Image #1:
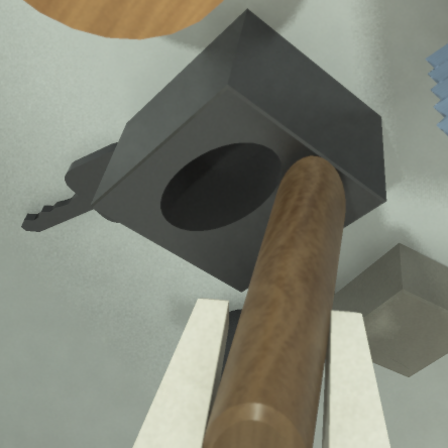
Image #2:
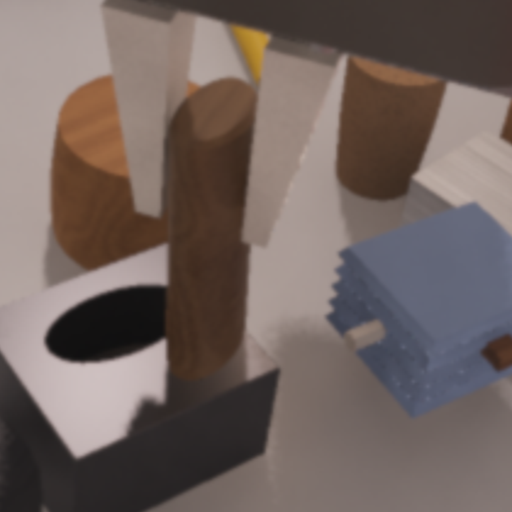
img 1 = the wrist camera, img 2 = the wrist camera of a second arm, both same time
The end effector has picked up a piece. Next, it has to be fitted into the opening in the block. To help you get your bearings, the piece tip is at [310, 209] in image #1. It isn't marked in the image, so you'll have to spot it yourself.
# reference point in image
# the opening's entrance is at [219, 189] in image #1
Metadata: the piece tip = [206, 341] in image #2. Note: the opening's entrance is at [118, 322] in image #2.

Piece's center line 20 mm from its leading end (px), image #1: [292, 289]
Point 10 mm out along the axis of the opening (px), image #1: [210, 230]
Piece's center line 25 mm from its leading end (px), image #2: [210, 231]
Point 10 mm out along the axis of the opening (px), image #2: [120, 286]
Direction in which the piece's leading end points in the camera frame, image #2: [-0.05, 0.85, 0.52]
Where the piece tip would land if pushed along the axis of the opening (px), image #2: [205, 350]
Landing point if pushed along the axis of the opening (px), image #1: [310, 199]
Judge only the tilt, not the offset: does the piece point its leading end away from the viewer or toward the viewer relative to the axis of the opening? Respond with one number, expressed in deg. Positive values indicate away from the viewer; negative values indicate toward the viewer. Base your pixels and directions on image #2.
-9.2
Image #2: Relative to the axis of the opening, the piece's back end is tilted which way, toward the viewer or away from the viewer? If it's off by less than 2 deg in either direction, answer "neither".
Away
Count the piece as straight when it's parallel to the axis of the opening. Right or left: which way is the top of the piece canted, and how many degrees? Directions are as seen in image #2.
Left, 3.6 degrees
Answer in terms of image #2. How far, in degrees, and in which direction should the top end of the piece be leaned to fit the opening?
3.6° to the right
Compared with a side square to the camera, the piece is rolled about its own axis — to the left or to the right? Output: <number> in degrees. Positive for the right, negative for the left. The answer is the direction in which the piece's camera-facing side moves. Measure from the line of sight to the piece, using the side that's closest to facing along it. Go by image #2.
-16.3
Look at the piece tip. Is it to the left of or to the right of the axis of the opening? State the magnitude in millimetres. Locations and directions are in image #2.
Right, 17 mm
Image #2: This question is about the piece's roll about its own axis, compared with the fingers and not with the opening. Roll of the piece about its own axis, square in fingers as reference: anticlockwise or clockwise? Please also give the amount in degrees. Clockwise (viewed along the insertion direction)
Clockwise, 0.4 deg
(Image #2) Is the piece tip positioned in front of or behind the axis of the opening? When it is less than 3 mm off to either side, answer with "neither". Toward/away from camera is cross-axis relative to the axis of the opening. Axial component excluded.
In front
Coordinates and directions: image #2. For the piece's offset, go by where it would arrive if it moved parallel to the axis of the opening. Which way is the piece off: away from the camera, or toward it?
toward
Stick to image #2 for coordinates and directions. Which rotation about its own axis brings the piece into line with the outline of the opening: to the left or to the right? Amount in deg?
Left, 38.5 deg
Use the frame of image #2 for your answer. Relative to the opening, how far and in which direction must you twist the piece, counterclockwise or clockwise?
Twist it 38.5° clockwise.
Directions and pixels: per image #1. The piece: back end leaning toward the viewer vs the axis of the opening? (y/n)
Yes
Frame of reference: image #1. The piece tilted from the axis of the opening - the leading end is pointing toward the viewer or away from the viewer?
Away
